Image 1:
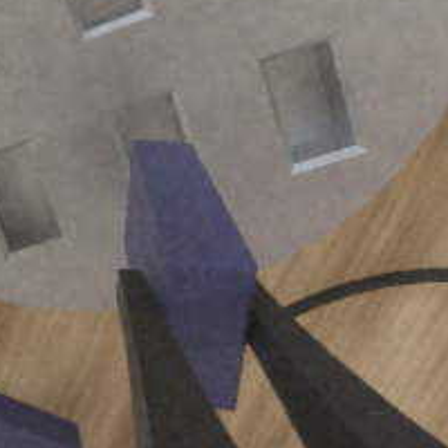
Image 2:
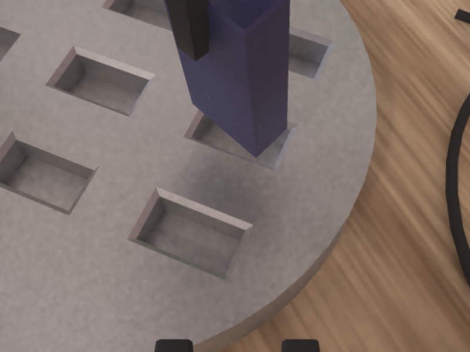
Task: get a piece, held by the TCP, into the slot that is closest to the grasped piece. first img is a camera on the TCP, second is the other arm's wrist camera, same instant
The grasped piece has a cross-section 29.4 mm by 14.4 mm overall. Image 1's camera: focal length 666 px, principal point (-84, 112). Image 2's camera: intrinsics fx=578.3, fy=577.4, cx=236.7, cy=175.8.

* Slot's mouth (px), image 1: (160, 156)
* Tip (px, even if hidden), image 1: (156, 192)
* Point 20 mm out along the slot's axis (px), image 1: (179, 182)
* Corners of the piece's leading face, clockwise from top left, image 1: (135, 142), (186, 145), (175, 241), (127, 237)
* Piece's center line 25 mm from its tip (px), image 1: (169, 235)
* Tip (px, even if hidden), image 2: (239, 117)
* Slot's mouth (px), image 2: (241, 130)
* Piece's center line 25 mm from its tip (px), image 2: (233, 75)
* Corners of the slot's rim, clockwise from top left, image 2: (210, 98), (291, 127), (273, 165), (190, 134)
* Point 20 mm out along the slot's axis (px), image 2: (241, 98)
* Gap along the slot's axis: 18 mm
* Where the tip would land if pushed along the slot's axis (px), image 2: (238, 145)
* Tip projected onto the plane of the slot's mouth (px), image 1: (141, 168)
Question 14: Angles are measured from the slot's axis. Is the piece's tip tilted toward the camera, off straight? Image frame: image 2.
No.
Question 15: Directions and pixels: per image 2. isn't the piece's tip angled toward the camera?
no
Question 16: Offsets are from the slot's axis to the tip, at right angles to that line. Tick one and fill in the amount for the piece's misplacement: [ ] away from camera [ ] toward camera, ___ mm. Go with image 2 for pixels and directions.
Toward camera, 6 mm
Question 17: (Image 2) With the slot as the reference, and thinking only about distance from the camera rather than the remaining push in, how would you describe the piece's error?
Closer to the camera than the target
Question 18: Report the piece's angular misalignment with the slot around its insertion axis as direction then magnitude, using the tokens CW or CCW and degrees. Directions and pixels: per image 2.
CW 22
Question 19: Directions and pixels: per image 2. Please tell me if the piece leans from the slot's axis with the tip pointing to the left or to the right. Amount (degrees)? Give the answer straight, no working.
4° right
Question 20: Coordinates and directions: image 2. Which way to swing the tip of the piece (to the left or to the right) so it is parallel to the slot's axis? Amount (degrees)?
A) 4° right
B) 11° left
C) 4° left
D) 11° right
C
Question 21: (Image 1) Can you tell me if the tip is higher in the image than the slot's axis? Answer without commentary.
No
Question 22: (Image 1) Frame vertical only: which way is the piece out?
Toward the bottom
